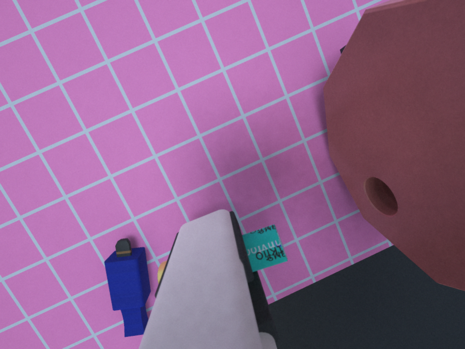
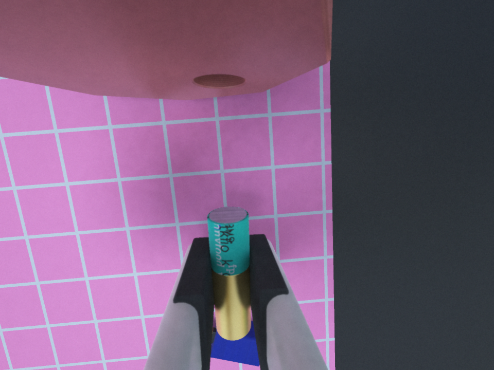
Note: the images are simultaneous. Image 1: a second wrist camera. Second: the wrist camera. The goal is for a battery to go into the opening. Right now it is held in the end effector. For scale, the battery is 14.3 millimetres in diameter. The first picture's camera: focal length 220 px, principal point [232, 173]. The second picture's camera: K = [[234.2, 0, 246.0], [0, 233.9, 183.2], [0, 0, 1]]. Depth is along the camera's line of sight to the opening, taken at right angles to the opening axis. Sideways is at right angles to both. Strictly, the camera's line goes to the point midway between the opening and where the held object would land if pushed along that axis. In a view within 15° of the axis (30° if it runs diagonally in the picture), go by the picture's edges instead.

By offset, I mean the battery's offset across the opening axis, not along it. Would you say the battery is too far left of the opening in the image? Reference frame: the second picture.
No
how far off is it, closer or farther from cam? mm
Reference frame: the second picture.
closer, 1.8 mm
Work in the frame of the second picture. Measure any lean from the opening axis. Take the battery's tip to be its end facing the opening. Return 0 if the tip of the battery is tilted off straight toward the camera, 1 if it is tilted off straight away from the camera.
0
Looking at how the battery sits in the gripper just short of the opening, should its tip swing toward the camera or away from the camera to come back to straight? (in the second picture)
Its tip should swing 9° away from the camera.
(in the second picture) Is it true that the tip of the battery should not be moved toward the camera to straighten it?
Yes
